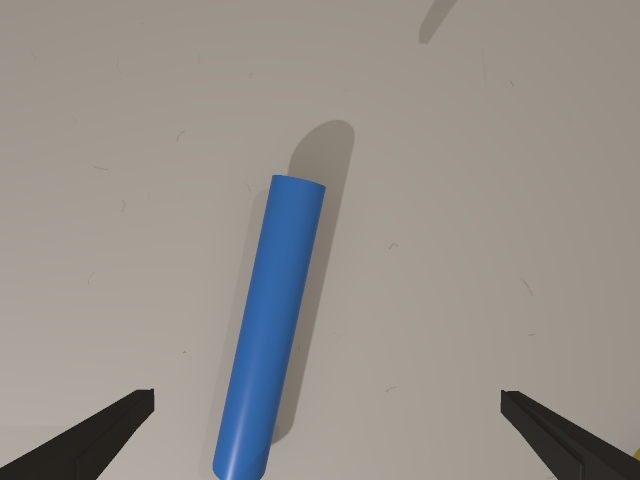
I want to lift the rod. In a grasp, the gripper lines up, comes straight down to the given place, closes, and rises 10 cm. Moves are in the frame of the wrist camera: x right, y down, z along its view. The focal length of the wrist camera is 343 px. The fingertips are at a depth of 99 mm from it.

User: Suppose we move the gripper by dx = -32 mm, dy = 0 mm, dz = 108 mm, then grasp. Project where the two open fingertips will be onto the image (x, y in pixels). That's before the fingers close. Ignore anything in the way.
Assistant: (187, 317) and (352, 317)

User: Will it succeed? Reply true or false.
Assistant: true

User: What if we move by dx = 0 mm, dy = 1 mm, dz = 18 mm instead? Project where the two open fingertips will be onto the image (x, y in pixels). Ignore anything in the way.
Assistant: (179, 378) and (473, 379)

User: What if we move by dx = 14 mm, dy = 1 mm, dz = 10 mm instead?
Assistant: (213, 387) and (527, 388)
